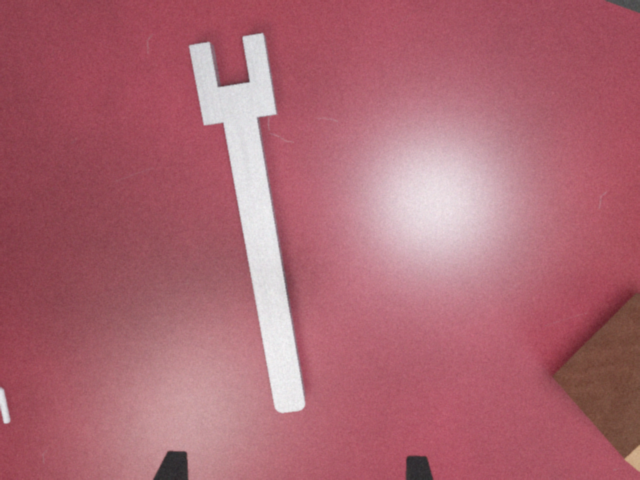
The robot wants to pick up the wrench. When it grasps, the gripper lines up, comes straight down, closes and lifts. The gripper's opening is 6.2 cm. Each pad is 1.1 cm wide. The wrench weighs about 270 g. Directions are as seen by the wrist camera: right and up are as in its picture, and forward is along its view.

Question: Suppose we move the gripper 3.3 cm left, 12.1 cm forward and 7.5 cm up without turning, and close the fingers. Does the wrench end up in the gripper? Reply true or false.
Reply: true

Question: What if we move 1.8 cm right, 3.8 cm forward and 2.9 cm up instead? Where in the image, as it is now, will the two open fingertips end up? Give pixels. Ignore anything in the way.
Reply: (265, 340) and (438, 342)

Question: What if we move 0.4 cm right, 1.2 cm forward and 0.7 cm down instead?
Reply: (210, 469) and (410, 473)

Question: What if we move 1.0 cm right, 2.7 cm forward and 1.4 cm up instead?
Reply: (237, 390) and (421, 393)

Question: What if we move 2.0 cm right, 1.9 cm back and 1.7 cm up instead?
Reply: (251, 429) and (498, 434)

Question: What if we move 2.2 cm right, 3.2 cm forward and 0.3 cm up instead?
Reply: (275, 417) and (453, 421)

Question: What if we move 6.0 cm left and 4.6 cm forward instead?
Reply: (59, 412) and (224, 415)
